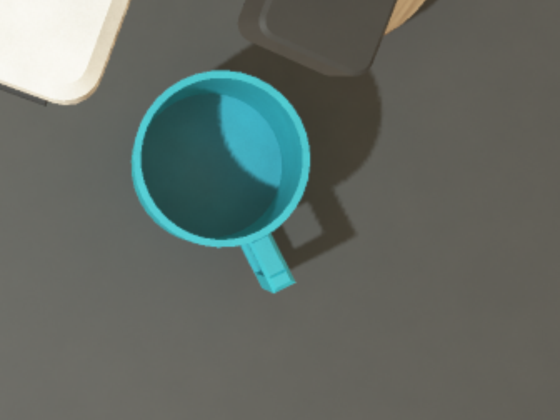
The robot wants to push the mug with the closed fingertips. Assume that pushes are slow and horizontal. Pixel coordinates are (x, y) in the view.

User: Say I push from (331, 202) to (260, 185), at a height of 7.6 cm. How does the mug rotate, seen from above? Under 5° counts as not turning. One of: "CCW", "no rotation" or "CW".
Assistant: no rotation
